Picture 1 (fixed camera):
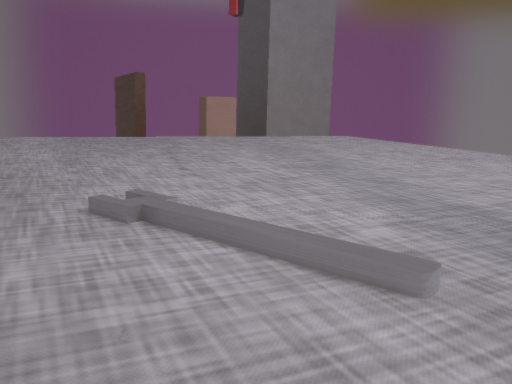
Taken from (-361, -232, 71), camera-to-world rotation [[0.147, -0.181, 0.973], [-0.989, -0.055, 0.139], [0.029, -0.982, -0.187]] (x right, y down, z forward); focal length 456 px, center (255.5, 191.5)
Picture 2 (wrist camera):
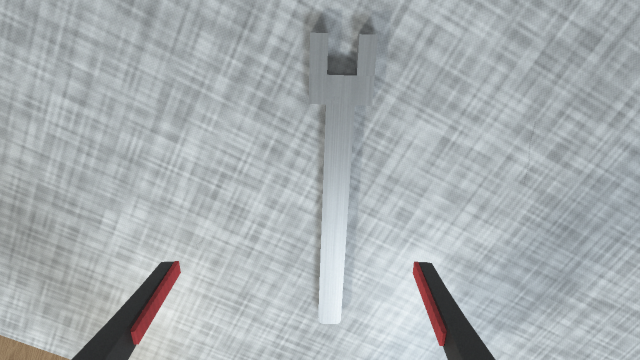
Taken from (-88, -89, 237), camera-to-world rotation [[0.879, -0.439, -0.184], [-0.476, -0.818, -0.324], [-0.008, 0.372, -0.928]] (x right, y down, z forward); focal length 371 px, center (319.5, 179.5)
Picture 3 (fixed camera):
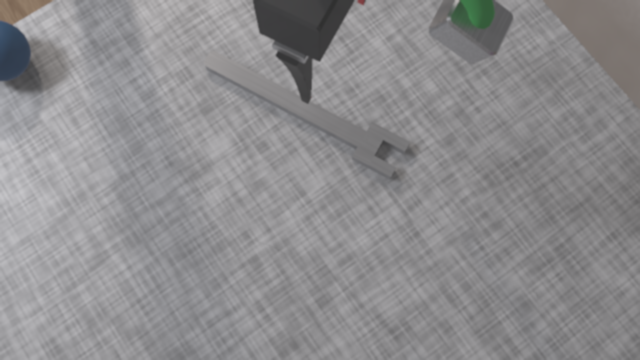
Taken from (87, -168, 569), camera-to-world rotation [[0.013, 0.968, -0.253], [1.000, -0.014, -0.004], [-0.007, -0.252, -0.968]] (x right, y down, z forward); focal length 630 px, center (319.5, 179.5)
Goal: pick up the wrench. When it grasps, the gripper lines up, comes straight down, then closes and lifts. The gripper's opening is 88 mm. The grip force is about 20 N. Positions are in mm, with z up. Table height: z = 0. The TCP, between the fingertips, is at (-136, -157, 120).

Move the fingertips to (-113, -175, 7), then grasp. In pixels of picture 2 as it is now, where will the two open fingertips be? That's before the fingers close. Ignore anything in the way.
(284, 172) and (417, 173)

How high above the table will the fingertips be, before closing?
7 mm

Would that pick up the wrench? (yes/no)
yes

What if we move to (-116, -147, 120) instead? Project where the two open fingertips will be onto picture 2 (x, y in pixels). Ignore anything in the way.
(208, 223) and (453, 223)

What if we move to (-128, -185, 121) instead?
(236, 312) and (459, 313)
